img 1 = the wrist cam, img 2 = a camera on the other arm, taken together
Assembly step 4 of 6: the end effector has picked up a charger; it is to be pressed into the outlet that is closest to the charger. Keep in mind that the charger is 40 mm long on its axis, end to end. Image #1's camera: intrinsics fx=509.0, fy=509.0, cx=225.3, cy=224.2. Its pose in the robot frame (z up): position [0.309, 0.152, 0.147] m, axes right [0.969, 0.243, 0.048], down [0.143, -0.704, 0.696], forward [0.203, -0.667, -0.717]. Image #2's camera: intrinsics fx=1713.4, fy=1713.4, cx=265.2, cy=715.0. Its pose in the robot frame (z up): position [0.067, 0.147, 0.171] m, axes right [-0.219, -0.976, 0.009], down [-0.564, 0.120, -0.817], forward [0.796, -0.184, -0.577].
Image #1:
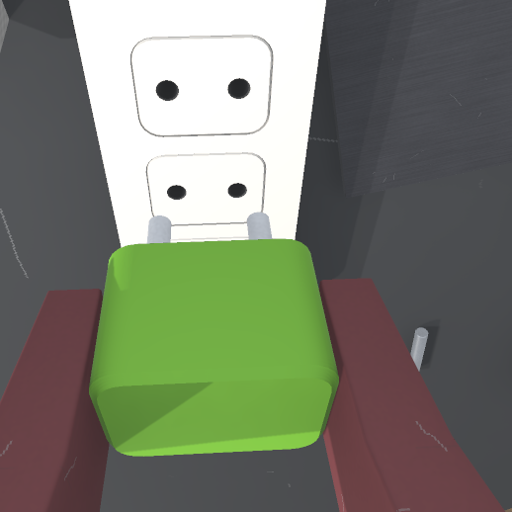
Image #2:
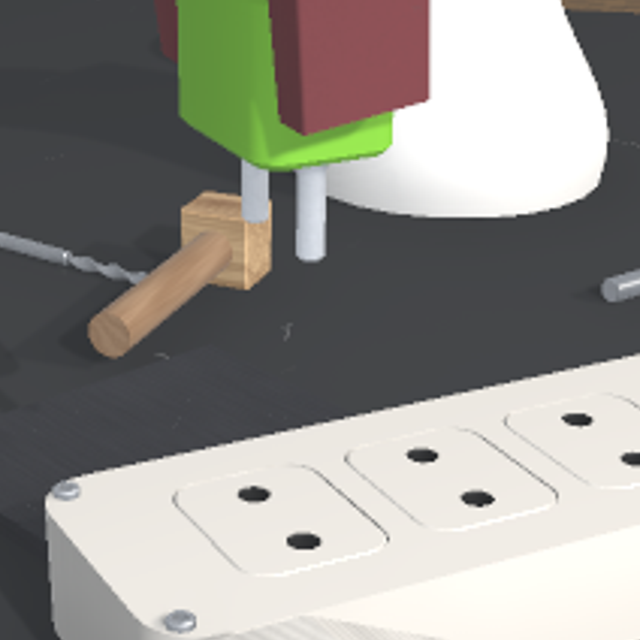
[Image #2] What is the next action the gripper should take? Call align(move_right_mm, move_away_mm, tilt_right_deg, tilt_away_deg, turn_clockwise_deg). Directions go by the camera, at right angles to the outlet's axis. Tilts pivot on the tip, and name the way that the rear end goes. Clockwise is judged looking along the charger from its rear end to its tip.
align(0.1, -0.3, 0, 0, 0)

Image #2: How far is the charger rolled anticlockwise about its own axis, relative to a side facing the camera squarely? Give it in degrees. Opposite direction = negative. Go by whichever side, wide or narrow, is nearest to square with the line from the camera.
27.6
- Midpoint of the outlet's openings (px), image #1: [203, 89]
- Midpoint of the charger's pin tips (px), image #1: [209, 220]
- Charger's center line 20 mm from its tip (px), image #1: [212, 302]
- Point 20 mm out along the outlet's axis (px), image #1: [204, 132]
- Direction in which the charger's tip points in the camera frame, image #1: [-0.05, -0.69, 0.72]
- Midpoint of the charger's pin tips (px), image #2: [282, 238]
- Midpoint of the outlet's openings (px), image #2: [278, 517]
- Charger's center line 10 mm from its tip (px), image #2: [282, 175]
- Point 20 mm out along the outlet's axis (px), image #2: [279, 412]
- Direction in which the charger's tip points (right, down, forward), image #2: [-0.01, 0.82, 0.58]
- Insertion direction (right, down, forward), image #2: [-0.01, 0.82, 0.58]
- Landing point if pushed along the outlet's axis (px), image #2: [277, 516]
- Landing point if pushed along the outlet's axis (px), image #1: [204, 89]

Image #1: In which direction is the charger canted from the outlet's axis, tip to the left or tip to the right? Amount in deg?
0.0°
